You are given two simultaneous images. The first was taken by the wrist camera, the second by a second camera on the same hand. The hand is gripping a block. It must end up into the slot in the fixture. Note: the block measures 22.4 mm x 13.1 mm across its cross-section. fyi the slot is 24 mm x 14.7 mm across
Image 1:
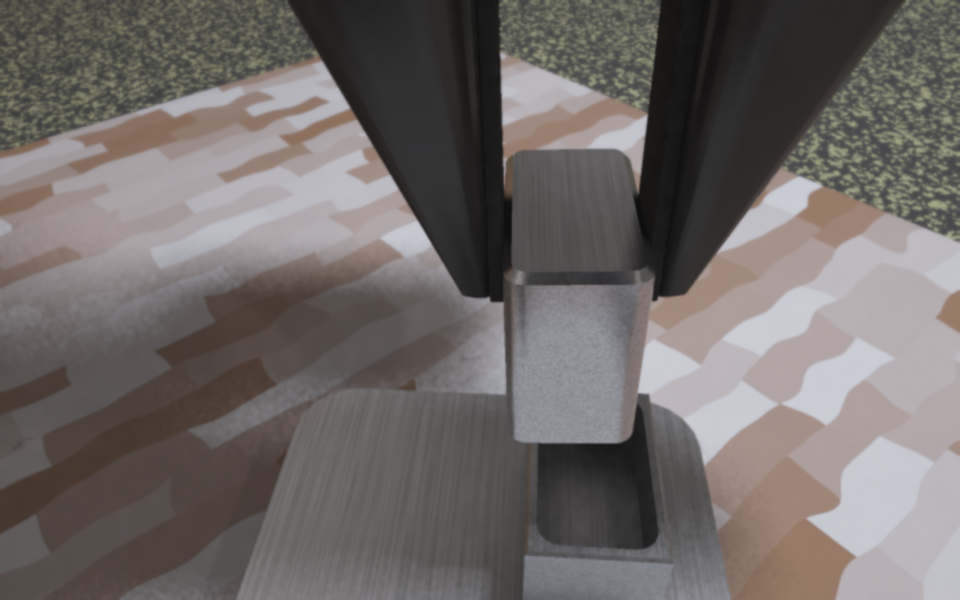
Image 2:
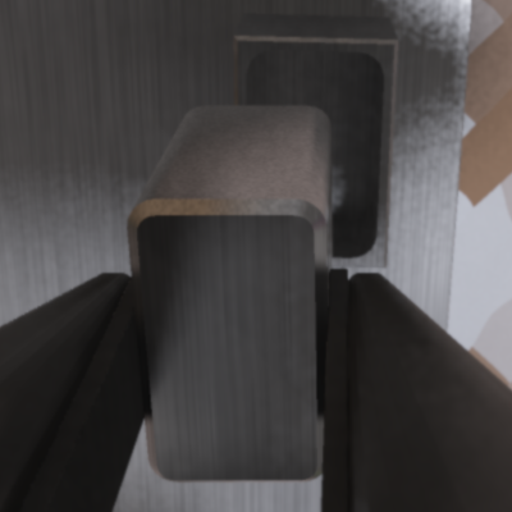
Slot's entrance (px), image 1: (593, 464)
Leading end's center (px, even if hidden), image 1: (565, 369)
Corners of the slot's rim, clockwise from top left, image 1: (538, 393), (641, 398), (661, 551), (536, 544)
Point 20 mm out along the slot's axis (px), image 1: (608, 355)
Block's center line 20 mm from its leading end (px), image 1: (571, 226)
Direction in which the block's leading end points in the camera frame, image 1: [0.05, 0.76, 0.65]
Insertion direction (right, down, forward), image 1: [0.02, 0.76, 0.65]
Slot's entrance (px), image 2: (313, 158)
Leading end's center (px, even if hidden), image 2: (260, 221)
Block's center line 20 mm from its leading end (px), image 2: (236, 335)
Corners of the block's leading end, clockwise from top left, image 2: (191, 112), (322, 112), (324, 321), (204, 321)
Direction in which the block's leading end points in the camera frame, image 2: [0.00, -0.35, 0.94]
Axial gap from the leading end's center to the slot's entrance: 17.6 mm
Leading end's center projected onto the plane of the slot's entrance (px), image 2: (270, 158)
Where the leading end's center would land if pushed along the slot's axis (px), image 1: (557, 462)
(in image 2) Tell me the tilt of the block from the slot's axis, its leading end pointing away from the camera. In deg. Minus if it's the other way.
-1
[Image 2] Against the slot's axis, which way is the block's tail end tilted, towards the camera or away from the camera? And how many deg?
Away, 1 deg
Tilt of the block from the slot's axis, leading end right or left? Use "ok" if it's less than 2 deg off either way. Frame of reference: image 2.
ok
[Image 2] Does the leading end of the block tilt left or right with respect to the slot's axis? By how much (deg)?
Right, 1 deg
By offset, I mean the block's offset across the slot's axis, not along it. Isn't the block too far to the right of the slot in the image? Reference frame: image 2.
No
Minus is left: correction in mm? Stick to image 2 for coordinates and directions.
4.7 mm
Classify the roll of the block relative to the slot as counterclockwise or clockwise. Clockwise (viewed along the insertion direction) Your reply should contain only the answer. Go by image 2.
Counterclockwise
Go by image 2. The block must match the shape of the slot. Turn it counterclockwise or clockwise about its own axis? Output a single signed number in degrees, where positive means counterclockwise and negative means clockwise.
-2
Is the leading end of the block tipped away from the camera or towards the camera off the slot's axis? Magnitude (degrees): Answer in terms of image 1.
Away, 1 deg
